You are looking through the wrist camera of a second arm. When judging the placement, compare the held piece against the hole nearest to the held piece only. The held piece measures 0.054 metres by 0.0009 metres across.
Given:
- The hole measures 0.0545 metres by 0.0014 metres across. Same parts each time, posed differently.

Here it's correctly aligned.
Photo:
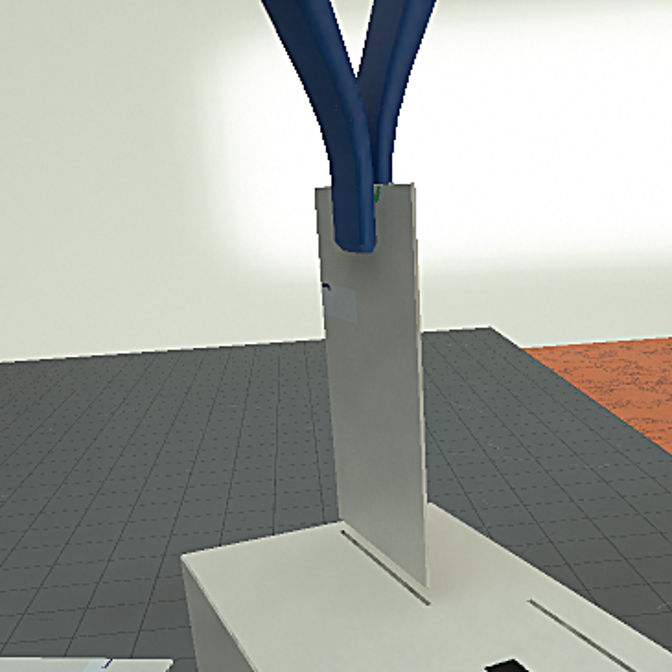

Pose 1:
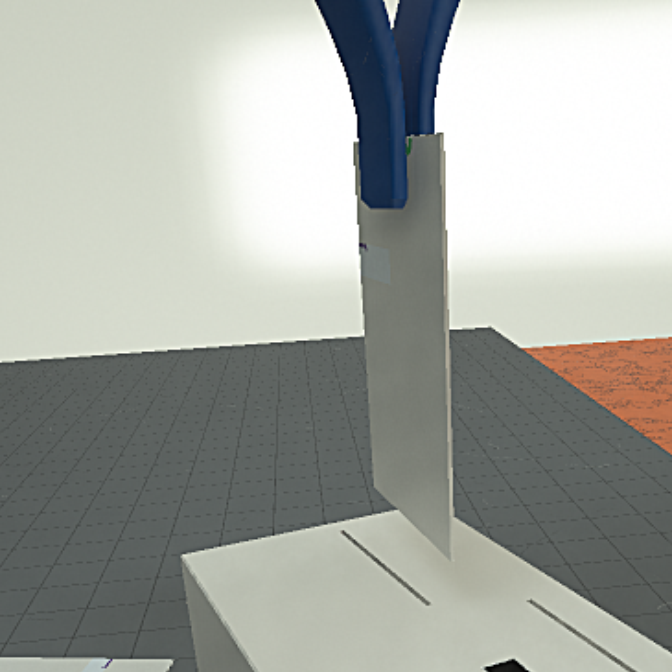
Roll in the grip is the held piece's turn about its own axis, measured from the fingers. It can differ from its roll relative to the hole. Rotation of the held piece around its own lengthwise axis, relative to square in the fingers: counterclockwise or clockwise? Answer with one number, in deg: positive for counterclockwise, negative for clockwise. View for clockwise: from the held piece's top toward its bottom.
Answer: -7
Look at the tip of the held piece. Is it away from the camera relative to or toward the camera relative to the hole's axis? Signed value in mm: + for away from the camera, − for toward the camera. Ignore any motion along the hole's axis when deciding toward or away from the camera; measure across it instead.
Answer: -2.9
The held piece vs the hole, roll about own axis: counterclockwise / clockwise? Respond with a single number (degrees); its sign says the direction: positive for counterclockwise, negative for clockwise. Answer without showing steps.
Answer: -6
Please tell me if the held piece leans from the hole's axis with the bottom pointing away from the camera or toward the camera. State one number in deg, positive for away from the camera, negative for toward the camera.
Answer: 1
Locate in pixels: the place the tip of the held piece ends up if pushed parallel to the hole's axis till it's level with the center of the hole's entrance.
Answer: [412, 567]
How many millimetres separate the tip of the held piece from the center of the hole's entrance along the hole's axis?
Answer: 12.7 mm

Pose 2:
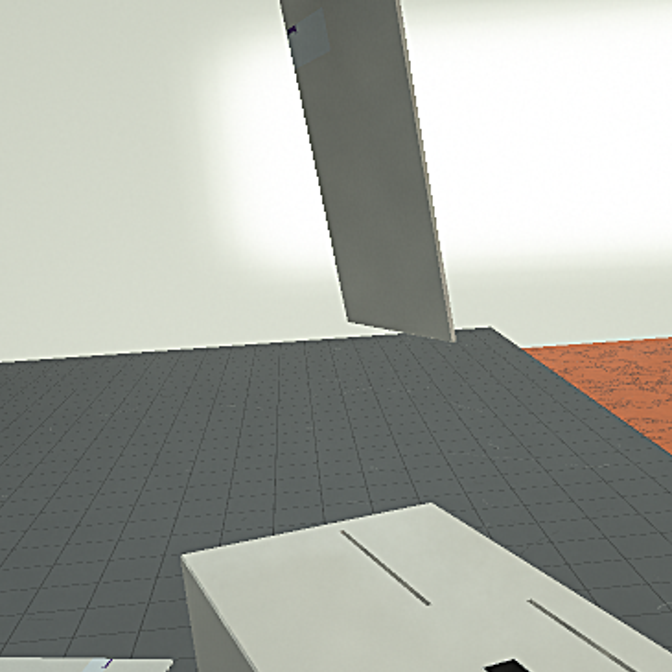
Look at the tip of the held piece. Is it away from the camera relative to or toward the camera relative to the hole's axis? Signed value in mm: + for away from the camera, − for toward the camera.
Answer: -9.0
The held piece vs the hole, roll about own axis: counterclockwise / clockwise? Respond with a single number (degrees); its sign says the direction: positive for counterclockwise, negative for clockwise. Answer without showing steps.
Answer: 0
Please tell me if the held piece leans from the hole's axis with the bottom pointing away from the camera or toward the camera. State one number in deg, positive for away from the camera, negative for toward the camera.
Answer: 1
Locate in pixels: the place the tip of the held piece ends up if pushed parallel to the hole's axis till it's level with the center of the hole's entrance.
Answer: [407, 577]
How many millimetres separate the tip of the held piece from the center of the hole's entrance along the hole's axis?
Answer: 59.9 mm

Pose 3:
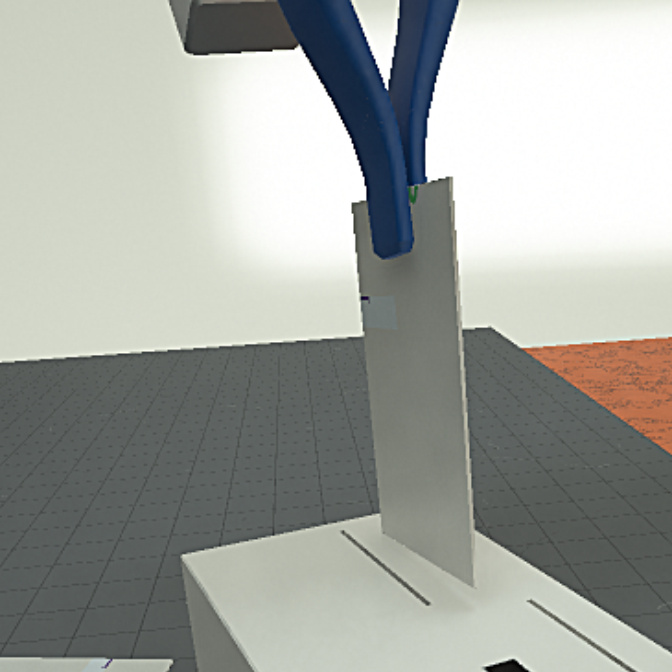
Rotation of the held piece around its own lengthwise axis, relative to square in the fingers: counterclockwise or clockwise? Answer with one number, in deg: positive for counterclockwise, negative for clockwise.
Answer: 0
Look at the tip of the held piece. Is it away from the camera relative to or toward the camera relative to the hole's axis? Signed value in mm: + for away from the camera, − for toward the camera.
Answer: -3.6
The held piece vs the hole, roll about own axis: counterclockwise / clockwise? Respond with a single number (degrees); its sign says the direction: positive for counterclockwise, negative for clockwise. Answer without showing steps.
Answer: -1
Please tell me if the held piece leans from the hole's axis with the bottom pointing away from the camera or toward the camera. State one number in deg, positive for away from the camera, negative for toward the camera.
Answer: -5
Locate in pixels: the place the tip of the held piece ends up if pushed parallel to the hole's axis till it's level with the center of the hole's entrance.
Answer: [425, 567]
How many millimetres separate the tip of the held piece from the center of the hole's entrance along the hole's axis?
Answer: 2.7 mm
